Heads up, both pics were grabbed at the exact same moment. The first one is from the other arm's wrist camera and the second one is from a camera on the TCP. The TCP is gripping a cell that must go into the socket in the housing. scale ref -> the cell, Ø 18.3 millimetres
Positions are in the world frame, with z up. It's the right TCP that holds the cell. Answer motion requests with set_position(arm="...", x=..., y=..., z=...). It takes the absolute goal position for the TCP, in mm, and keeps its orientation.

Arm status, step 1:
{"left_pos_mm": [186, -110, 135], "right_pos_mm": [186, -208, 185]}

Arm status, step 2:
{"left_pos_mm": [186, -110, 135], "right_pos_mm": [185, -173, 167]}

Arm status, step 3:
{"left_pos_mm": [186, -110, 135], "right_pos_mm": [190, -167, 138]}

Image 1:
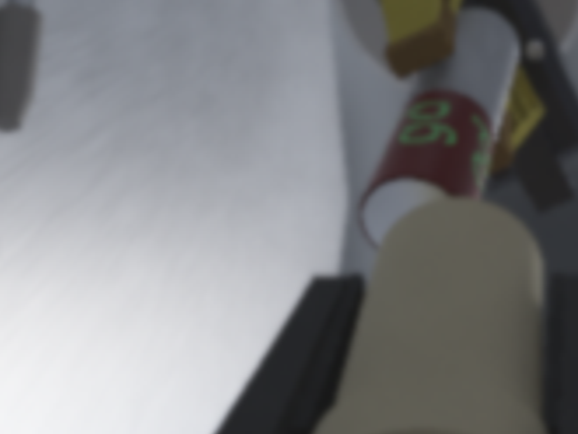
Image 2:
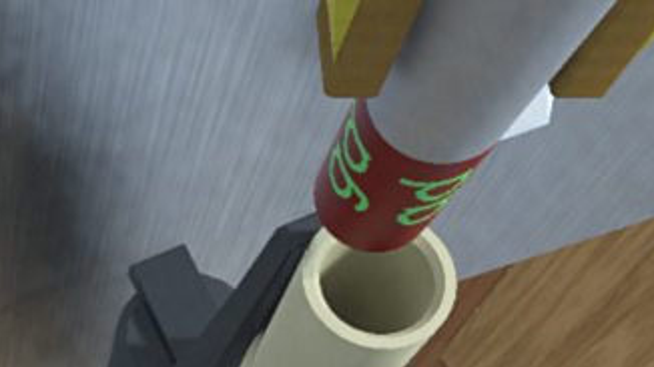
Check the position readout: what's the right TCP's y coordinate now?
-167 mm
